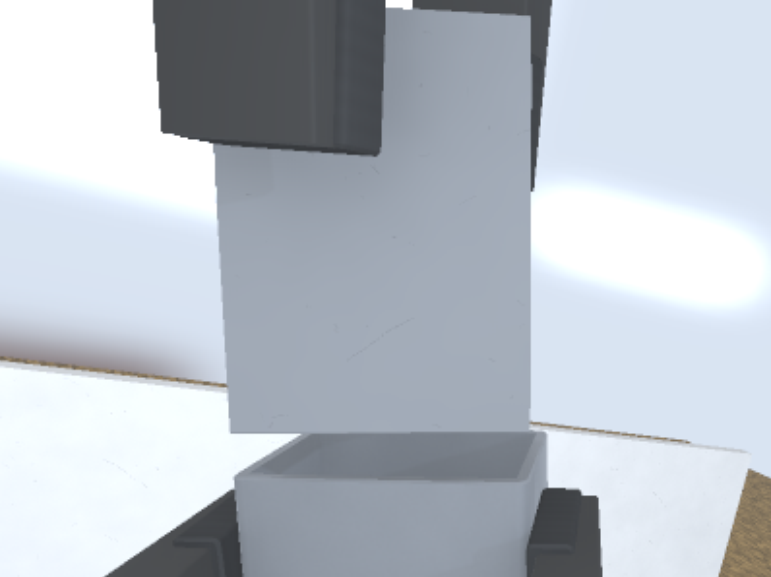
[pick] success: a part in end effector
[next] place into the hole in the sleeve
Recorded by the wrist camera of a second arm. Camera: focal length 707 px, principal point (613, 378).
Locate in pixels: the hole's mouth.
(407, 451)

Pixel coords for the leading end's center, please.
(399, 415)

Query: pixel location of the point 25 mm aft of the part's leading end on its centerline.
(396, 258)

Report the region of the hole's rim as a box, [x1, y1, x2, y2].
[248, 428, 536, 478]

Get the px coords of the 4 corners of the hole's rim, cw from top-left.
(248, 473), (319, 428), (536, 432), (516, 478)

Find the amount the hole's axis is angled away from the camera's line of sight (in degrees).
73

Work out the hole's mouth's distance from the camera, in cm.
13.4 cm

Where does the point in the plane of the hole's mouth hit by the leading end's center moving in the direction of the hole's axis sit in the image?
(402, 473)

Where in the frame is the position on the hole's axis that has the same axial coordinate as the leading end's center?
(405, 398)

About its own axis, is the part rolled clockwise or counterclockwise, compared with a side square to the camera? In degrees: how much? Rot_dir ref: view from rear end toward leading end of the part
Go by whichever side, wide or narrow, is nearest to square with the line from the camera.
11° clockwise

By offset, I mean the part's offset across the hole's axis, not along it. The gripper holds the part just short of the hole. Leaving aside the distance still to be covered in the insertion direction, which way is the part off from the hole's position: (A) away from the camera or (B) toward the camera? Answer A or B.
B

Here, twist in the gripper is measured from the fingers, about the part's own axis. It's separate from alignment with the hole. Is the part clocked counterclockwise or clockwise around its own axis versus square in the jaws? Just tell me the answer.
Counterclockwise

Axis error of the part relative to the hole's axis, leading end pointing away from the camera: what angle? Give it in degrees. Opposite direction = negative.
-3

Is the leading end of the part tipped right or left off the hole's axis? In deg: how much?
1° left

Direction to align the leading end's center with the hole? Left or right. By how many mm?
1 mm right

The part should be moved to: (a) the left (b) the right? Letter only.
b

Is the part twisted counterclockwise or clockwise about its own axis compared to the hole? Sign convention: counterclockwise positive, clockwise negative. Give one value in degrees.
7

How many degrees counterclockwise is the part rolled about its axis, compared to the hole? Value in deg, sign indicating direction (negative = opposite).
7

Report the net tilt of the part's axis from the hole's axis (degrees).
3

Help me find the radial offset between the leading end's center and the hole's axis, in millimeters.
13
